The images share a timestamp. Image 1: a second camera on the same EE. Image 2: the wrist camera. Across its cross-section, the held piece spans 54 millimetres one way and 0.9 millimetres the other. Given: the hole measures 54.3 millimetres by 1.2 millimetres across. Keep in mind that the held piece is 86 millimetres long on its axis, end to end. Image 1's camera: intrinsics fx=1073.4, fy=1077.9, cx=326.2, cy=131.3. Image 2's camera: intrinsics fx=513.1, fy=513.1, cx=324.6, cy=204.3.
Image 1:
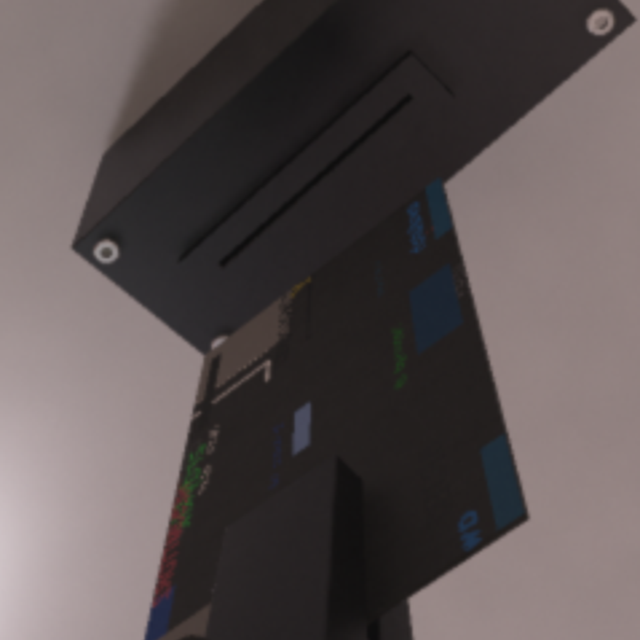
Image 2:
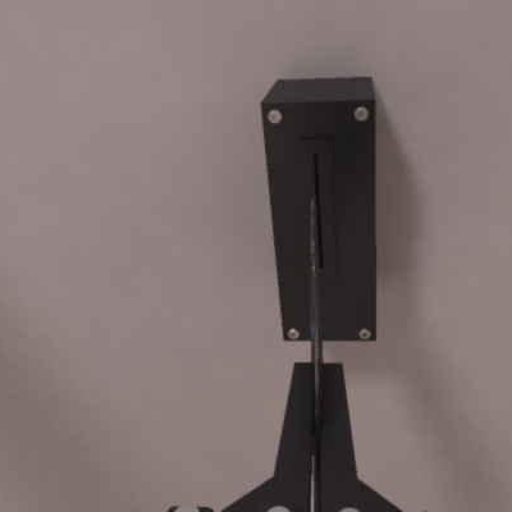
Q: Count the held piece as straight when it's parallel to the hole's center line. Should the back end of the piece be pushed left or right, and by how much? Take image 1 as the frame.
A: Right, 2.8°

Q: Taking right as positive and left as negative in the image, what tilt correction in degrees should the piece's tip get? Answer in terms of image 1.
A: -2.8°

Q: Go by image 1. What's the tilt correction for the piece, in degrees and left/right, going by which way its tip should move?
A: 2.8° left

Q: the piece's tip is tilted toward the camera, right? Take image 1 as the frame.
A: no

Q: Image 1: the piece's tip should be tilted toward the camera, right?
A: yes

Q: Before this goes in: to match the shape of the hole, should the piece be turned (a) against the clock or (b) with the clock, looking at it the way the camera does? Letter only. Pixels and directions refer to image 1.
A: a

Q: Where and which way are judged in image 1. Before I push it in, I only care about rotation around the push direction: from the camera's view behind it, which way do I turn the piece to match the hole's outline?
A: Counterclockwise
